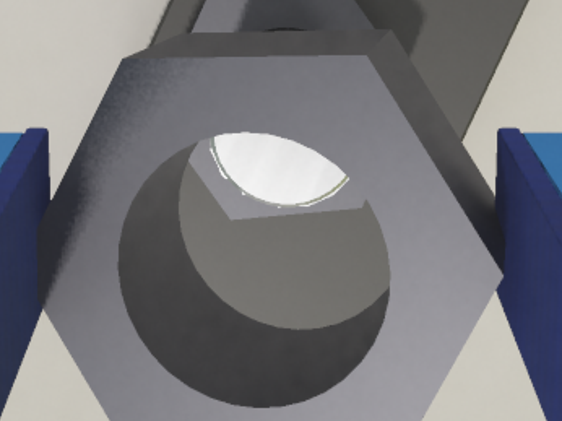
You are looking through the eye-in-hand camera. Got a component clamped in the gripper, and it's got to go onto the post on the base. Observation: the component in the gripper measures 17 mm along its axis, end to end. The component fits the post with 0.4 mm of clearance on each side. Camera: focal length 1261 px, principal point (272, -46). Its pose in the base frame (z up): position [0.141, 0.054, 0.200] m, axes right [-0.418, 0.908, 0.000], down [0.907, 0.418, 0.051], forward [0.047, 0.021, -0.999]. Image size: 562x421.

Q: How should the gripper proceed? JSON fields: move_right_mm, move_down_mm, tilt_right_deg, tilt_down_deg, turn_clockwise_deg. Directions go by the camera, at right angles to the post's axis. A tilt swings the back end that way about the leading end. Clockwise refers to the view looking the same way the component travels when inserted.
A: {"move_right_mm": 0.0, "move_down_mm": 1.3, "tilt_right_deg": 11, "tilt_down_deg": 0, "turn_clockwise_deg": 0}
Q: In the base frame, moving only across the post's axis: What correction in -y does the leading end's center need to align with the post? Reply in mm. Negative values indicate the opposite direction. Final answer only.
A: -1
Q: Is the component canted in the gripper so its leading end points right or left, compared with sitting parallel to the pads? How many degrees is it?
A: Right, 11°
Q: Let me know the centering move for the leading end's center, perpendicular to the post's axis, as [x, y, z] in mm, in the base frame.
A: [1.2, 0.6, 0.0]
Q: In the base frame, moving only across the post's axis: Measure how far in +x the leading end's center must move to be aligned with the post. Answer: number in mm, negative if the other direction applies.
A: 1
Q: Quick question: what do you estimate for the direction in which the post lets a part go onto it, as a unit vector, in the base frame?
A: [0.00, 0.00, -1.00]
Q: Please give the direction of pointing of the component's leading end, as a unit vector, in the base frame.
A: [-0.09, 0.18, -0.98]
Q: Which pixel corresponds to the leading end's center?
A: (293, 212)
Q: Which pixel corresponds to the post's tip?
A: (287, 131)
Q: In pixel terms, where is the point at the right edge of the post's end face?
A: (361, 131)
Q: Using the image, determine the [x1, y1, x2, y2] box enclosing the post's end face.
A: [213, 57, 361, 203]
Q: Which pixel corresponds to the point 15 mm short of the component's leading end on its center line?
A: (256, 263)
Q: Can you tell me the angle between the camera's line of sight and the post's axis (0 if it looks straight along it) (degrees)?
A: 11°
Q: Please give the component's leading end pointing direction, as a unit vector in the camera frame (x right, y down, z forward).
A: [0.20, -0.05, 0.98]
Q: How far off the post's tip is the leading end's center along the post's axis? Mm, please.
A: Hard to tell from nearly end-on: probably 39 to 55 mm. A side view would help.
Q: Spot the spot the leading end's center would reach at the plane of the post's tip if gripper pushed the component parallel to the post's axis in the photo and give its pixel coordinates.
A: (287, 120)
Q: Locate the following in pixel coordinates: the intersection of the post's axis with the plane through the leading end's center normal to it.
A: (293, 227)
